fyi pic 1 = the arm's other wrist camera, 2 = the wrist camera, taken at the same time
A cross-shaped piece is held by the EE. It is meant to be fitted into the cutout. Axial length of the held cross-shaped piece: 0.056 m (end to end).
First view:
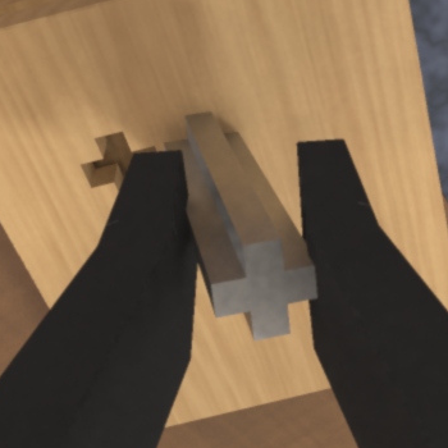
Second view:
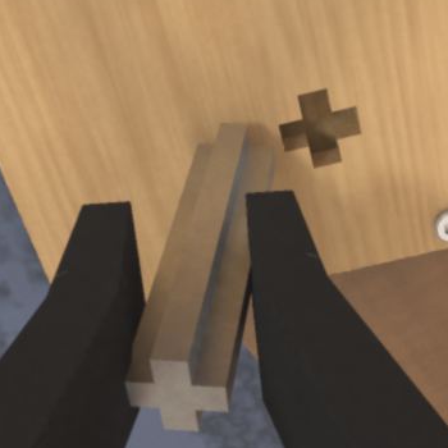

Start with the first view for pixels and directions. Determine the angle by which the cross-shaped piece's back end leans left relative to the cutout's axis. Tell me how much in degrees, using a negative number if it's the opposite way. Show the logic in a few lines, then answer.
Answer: Leading end at (202, 149)
50 mm back along its center line: (258, 271)
If it were straight, that would be at (199, 339)
The difference has a component of 49.5 px right
At about 7.67 px/mm, that's 49.5 / 7.67 = 6.5 mm
Its back end leans asin(6.5 / 50) = 7° that way, so its leading end points left
Final answer: -7
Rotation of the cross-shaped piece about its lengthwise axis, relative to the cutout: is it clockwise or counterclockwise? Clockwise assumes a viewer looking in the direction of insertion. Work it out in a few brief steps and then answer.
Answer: Across its leading end, its midline runs from (165, 155) to (239, 143)
Matched to the cutout, that would run from (166, 161) to (238, 137)
So it's rolled about 11° clockwise
Final answer: Clockwise
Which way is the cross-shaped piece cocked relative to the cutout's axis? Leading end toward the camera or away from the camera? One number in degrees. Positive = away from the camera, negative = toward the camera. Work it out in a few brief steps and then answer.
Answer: Leading end at (202, 149)
50 mm back along its center line: (258, 271)
If it were straight, that would be at (199, 339)
The difference has a component of 64.2 px toward the camera
At about 5.88 px/mm, that's 64.2 / 5.88 = 10.9 mm
Its back end leans asin(10.9 / 50) = 13° that way, so its leading end points away from the camera
Final answer: 13
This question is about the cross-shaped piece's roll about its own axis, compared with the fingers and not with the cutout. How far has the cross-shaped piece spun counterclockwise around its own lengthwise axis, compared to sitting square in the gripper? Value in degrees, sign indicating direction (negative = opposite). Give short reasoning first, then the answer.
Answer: Across its leading end, its midline runs from (165, 155) to (239, 143)
Square in the fingers, that would run from (165, 154) to (239, 144)
So it's rolled about 1° counterclockwise
Final answer: 1
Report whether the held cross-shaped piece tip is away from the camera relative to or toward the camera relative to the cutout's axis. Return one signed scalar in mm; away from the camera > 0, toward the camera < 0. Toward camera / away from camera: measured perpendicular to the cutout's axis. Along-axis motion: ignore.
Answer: -6.7
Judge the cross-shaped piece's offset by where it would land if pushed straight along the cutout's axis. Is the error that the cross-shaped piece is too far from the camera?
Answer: No
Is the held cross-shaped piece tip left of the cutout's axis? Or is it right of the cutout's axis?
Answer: Right
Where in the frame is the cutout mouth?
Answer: (122, 167)
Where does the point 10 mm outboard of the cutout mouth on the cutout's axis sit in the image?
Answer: (117, 197)
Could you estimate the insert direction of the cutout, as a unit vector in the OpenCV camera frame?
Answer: [-0.11, -0.59, 0.80]
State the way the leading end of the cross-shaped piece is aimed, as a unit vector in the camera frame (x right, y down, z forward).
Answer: [-0.28, -0.41, 0.87]
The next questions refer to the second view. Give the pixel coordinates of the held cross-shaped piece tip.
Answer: (236, 156)
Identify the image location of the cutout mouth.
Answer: (320, 129)
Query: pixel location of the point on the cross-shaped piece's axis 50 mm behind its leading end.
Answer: (183, 365)
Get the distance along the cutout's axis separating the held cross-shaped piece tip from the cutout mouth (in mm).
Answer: 1.8 mm
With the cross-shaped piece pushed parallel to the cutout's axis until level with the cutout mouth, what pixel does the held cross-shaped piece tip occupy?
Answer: (236, 152)
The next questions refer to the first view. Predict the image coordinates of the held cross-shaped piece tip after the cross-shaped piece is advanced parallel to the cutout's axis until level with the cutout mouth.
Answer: (202, 144)
